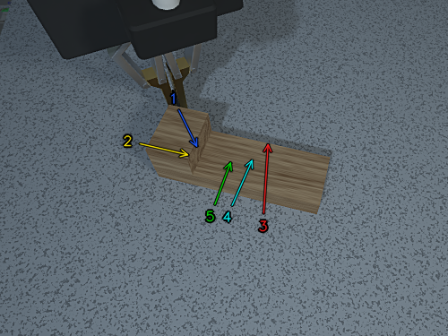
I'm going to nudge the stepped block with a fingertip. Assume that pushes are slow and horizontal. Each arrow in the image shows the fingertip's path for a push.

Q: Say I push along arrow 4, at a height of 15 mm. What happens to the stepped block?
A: It slides, and turns counterclockwise by about 30° (seen from above).

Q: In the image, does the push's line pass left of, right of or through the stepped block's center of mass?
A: Right of it

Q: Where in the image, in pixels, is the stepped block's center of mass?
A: [228, 160]

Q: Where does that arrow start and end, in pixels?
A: From [232, 205] to [251, 160]
